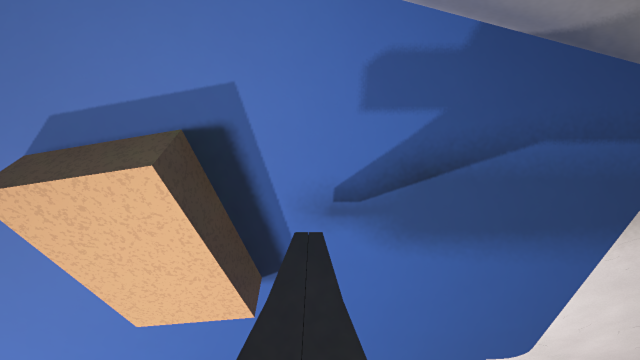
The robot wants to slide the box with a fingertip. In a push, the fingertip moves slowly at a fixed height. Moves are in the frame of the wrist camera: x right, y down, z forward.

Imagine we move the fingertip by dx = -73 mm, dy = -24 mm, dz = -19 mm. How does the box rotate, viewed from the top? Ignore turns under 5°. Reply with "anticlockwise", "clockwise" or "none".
anticlockwise
